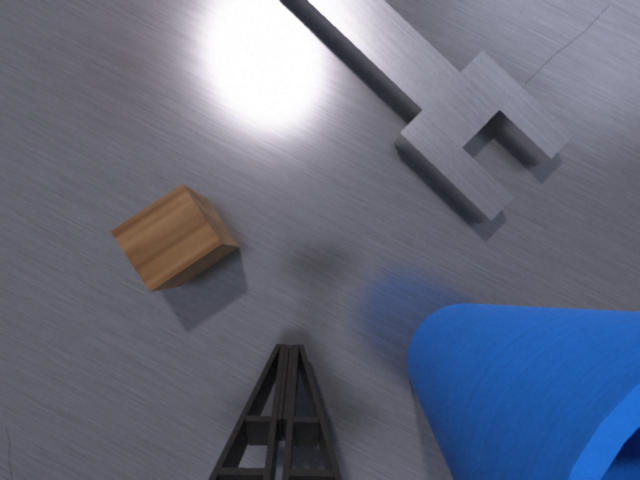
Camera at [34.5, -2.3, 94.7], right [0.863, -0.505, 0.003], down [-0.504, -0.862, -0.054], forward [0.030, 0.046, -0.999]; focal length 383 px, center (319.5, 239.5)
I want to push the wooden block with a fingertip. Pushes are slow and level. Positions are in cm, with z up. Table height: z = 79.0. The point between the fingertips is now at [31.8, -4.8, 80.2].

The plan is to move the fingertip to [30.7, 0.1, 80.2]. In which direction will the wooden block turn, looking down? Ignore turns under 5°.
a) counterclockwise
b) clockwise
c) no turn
c

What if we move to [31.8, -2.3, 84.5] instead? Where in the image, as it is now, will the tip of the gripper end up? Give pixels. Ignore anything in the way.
[228, 310]
